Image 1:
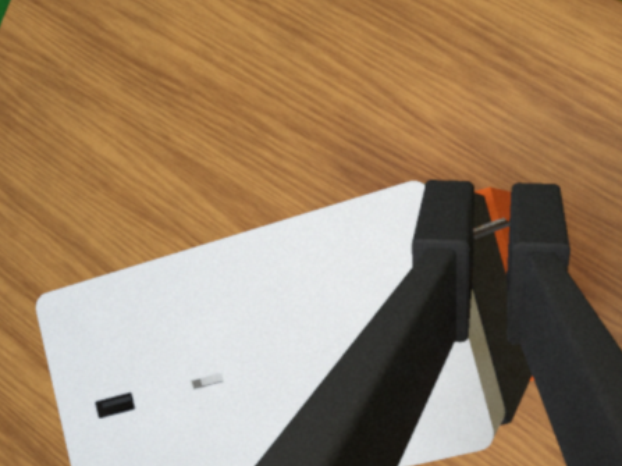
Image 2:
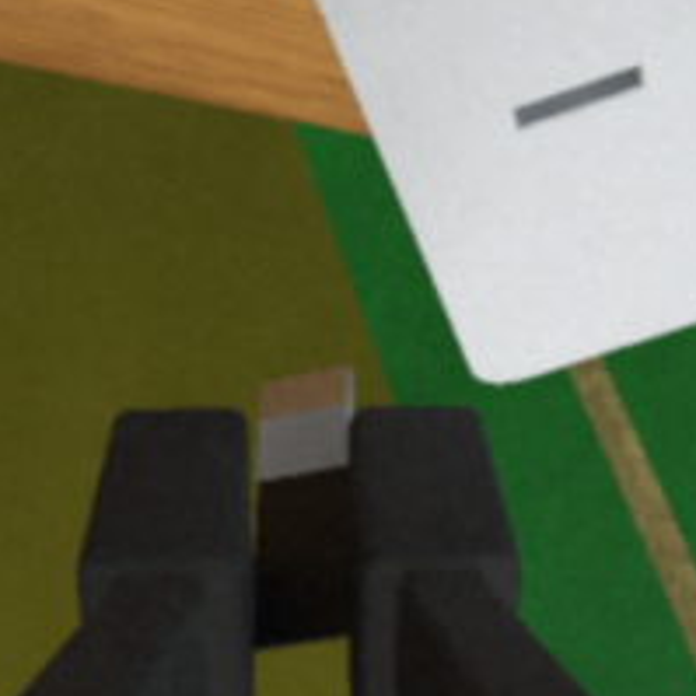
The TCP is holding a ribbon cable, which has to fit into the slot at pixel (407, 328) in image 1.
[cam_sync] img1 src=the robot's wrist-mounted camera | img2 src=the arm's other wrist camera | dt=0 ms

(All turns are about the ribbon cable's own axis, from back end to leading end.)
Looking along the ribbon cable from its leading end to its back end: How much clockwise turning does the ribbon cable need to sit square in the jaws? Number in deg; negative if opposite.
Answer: -22
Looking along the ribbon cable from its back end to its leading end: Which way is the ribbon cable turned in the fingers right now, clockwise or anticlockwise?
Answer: Anticlockwise
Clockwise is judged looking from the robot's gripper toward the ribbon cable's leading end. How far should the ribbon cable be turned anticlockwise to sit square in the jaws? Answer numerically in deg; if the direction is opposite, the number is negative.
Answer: -22
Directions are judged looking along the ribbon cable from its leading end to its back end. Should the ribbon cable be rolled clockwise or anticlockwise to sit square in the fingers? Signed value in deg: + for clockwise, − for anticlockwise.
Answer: -22
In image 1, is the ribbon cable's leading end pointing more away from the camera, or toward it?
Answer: Away
